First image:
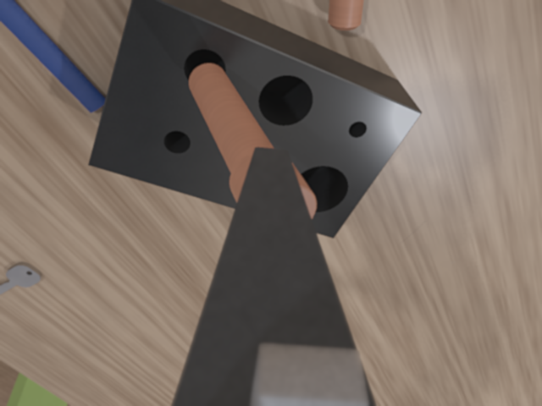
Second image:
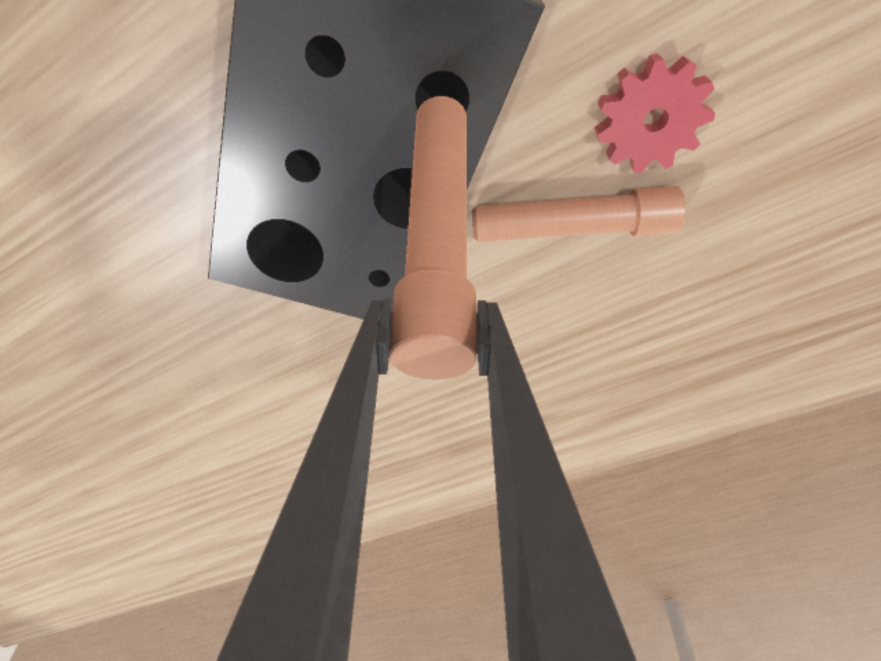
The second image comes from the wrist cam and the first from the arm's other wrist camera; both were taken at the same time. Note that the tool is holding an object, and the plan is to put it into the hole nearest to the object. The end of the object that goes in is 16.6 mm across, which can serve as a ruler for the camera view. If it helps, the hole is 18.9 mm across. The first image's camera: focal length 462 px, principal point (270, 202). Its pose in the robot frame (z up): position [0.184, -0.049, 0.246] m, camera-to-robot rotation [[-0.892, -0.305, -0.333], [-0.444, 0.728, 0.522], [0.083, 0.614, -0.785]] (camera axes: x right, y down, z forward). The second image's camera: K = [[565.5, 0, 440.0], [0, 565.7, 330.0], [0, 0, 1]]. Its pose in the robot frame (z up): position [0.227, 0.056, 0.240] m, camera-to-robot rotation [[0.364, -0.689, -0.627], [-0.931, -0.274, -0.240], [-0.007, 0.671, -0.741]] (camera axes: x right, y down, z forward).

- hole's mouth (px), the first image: (205, 69)
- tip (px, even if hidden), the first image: (206, 80)
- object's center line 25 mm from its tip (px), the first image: (221, 106)
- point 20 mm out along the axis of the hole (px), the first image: (203, 88)
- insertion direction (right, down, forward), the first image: [-0.08, -0.61, 0.78]
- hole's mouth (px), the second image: (442, 99)
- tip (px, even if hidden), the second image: (441, 114)
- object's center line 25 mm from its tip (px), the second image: (439, 166)
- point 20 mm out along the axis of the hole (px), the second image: (442, 122)
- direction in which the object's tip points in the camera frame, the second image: [0.02, -0.84, 0.54]
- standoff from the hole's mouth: 11.1 mm
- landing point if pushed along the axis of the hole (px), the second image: (441, 102)
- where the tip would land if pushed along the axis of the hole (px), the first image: (207, 70)
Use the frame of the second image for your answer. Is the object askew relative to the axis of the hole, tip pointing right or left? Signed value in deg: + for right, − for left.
+0.8
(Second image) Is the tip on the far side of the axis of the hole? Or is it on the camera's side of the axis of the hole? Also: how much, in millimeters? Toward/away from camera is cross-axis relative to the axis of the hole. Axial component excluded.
1.1 mm to the far side
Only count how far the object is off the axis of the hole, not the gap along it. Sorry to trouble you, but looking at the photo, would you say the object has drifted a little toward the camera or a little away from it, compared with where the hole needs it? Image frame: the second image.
away
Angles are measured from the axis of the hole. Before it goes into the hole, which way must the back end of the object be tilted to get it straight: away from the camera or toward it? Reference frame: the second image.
The back end must be tilted 15.1° toward the camera.
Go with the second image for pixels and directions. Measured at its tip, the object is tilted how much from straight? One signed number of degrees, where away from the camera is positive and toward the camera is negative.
-15.1°
